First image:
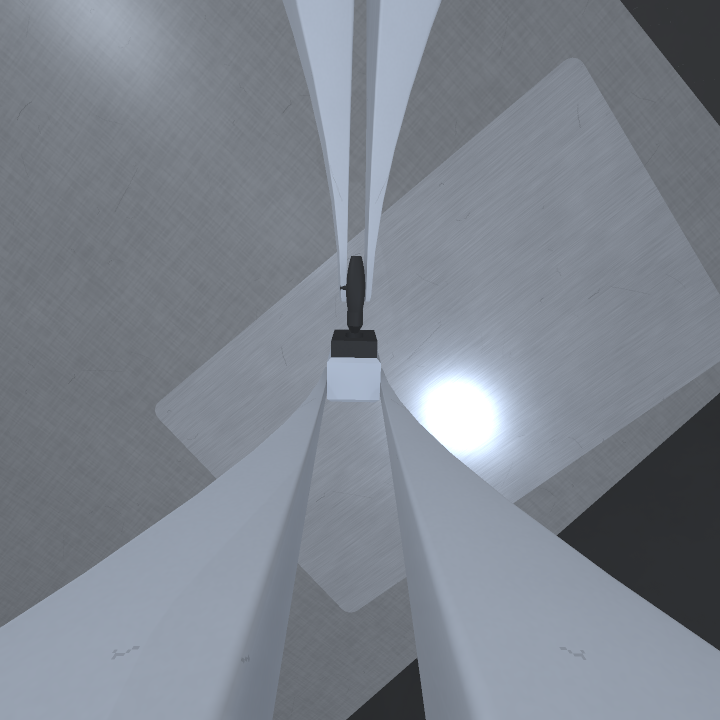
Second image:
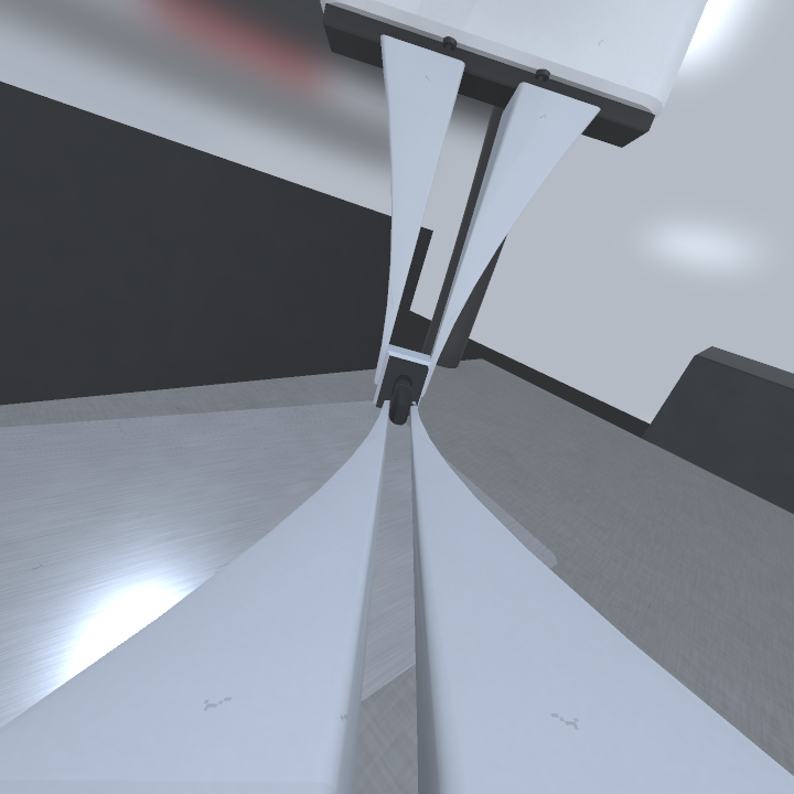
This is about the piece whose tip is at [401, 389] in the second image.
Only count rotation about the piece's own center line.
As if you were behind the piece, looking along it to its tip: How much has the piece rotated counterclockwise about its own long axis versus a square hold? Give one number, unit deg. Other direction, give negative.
-13
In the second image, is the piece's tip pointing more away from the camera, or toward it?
Away
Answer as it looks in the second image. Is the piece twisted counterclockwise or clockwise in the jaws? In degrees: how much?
13 deg clockwise
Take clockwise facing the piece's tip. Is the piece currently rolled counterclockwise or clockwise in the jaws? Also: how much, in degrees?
13 deg counterclockwise
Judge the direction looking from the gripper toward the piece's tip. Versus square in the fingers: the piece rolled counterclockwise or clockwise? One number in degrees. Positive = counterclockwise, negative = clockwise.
-13
